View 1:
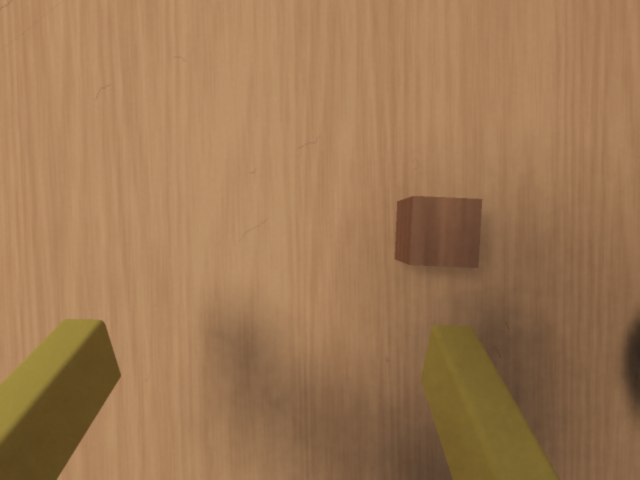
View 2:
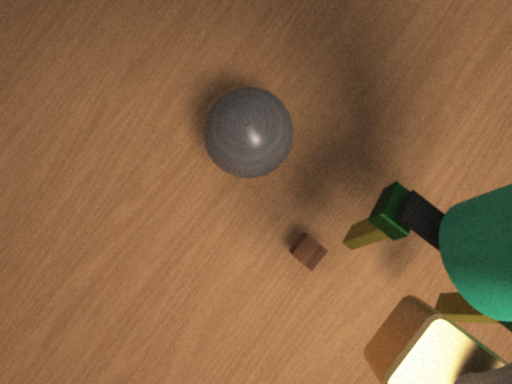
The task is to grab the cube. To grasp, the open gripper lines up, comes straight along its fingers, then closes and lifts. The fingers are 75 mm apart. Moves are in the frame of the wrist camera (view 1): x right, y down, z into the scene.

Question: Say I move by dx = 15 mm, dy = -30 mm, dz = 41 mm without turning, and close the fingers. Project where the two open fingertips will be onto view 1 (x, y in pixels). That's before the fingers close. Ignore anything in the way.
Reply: (223, 228) and (432, 232)

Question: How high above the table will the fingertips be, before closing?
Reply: 10 mm

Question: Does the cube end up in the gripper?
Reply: No

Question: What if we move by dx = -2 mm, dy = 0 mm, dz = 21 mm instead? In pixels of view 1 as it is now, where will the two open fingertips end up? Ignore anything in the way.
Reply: (150, 326) and (398, 330)

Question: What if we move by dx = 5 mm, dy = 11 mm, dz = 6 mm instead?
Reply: (145, 385) and (436, 389)
